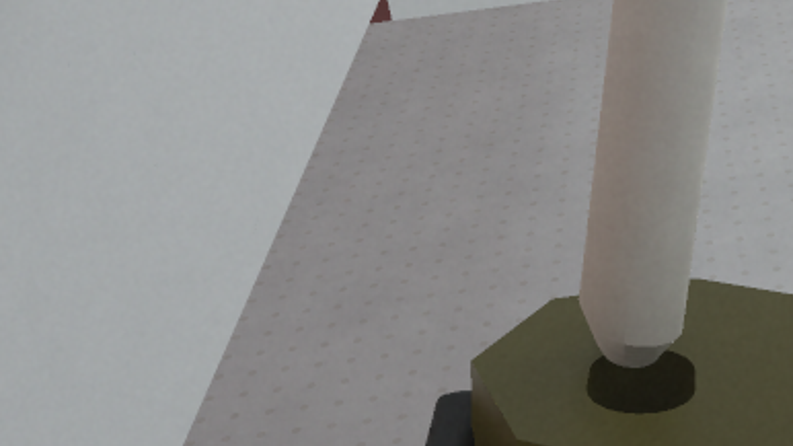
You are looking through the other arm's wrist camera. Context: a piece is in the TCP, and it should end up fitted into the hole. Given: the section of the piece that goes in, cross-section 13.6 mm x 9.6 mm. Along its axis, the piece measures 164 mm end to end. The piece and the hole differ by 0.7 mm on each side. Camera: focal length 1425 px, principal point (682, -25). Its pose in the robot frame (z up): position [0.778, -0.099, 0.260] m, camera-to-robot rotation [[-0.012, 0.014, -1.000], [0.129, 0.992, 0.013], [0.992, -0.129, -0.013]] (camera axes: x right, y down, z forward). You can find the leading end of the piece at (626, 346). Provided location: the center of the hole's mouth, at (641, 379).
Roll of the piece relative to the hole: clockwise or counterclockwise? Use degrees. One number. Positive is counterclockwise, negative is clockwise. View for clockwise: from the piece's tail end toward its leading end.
+23

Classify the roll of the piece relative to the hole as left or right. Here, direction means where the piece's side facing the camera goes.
right

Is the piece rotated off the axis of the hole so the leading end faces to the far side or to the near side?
far side

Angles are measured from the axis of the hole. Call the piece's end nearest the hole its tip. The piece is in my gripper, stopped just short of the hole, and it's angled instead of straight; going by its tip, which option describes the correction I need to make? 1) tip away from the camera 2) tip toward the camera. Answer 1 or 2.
2

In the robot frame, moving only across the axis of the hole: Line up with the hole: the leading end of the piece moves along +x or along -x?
+x

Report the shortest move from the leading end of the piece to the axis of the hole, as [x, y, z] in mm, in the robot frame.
[5.9, 1.2, 1.8]

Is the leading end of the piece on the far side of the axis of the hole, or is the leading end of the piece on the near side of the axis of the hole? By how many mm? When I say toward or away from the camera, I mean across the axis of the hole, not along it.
far side, 6 mm

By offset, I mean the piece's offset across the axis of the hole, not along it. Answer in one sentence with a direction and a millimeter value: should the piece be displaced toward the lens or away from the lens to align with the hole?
It should be displaced 6 mm toward the lens.

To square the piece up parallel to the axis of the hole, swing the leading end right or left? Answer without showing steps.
right

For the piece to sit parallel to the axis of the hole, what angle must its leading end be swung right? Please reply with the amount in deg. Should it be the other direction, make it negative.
+6

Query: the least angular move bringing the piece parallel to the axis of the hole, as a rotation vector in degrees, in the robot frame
[7, 0, -5]
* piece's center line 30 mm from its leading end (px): (659, 79)
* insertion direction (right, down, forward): [-0.01, 0.99, 0.17]
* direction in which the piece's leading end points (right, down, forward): [-0.12, 0.96, 0.26]

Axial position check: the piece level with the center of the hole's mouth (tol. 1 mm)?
yes
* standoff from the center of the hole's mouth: 1 mm
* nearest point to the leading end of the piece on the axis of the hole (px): (641, 372)
